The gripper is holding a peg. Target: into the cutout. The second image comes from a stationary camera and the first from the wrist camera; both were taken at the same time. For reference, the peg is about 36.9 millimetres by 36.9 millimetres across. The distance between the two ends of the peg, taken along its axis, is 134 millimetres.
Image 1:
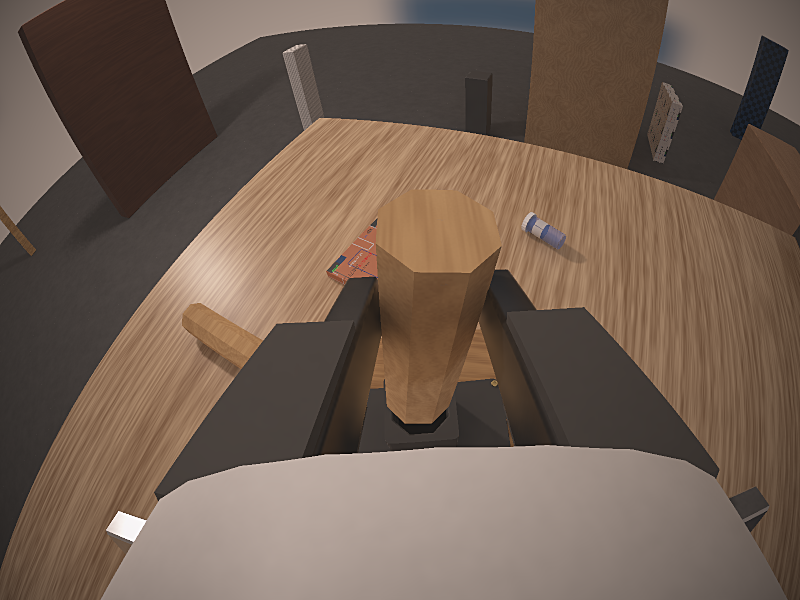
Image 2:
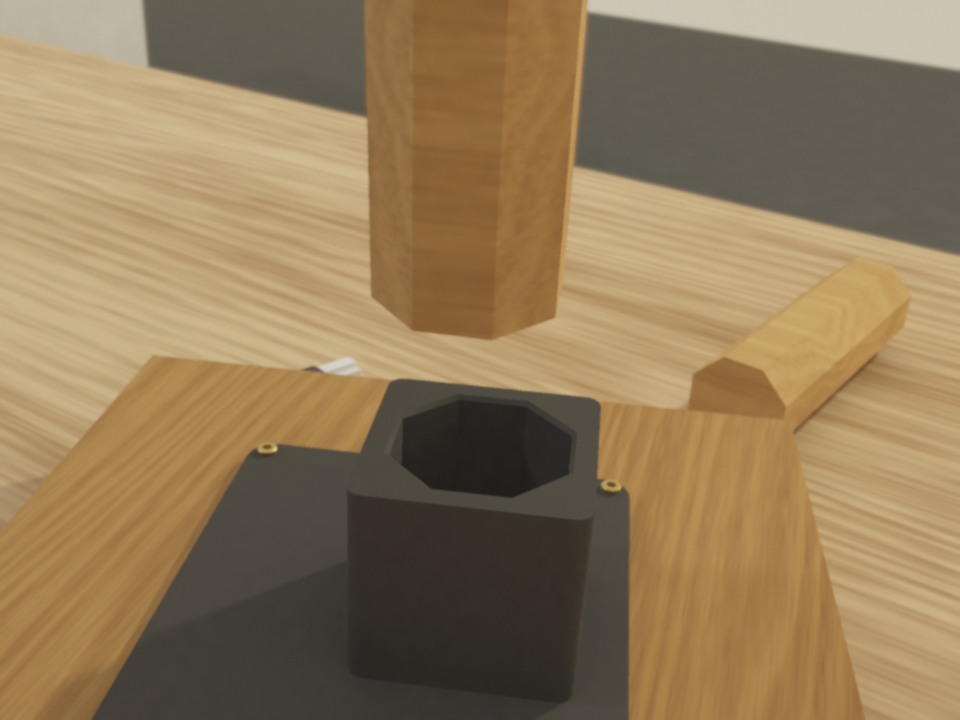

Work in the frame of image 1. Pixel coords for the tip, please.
(417, 394)

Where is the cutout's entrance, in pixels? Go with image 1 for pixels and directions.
(420, 407)

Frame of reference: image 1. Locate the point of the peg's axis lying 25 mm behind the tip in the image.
(420, 377)

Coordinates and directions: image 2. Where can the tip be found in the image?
(468, 288)

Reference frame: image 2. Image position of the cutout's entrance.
(482, 441)

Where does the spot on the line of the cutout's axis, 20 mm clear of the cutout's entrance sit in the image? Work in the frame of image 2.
(487, 360)

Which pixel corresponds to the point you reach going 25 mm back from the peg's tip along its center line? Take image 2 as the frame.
(472, 174)

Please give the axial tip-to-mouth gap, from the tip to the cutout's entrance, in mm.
36.0 mm

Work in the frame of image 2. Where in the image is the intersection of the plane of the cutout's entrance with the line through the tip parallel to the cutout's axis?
(461, 440)

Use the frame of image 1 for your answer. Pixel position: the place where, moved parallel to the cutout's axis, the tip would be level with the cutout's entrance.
(420, 413)

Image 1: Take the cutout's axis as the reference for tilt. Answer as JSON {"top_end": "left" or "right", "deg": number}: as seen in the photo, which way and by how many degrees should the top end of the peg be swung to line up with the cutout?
{"top_end": "left", "deg": 6}

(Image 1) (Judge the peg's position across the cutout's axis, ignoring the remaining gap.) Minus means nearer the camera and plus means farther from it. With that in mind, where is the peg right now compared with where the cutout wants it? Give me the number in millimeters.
-4.7 mm

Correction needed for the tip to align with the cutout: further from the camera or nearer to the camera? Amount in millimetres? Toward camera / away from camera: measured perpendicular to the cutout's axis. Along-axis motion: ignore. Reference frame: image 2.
nearer, 0.2 mm

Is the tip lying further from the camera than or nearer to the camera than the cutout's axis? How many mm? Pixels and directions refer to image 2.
further, 0.2 mm
